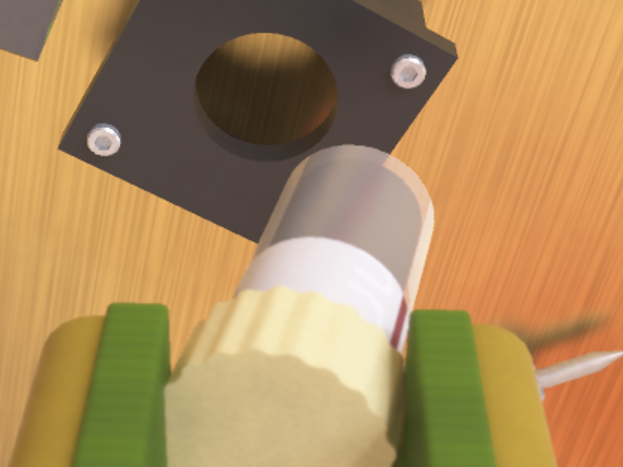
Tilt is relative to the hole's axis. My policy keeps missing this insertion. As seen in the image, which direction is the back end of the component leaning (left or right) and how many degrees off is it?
Left, 13 degrees

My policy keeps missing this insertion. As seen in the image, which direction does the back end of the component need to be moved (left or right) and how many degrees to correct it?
Right, 13 degrees

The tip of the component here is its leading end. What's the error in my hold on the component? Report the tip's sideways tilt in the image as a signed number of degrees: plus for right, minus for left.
13°

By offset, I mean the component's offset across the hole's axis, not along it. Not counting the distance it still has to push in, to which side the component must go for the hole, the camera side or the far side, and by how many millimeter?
To the camera side, 1 mm.

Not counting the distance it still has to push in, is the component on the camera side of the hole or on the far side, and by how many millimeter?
On the far side, 1 mm.

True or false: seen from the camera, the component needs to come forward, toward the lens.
True

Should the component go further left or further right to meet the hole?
left
